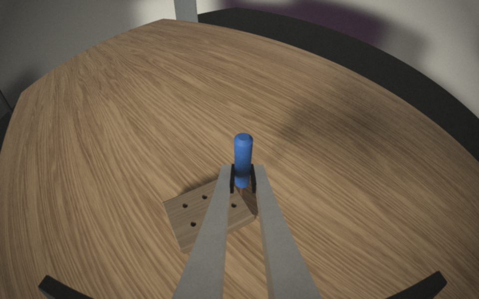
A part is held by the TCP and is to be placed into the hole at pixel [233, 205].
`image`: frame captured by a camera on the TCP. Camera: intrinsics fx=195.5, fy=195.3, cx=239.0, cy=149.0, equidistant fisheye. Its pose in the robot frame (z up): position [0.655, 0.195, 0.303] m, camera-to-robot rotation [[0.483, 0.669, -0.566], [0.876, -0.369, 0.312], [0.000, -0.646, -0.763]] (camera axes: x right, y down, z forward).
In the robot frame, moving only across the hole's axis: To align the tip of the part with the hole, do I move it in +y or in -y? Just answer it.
-y

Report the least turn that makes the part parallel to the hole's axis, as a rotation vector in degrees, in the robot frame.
[0, 0, 0]

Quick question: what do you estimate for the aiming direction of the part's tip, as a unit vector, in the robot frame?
[0.00, -0.01, -1.00]

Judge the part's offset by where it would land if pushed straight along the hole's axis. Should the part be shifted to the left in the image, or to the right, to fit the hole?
It should be shifted to the left.

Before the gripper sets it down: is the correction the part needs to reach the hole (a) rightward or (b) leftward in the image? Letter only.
b

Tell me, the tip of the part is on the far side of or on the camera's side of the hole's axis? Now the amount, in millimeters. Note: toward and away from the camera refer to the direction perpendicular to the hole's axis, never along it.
3 mm to the far side

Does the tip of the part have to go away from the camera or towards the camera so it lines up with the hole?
Towards

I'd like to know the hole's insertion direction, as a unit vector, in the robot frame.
[0.00, 0.00, -1.00]

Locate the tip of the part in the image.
[241, 195]

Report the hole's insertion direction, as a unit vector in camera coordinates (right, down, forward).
[0.00, 0.65, 0.76]

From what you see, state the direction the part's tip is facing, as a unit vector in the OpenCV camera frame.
[-0.01, 0.65, 0.76]

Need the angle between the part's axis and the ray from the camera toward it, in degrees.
27

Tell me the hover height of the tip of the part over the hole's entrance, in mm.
9

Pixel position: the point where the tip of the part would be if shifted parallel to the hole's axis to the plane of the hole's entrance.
[241, 200]

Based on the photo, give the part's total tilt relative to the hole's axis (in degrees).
0
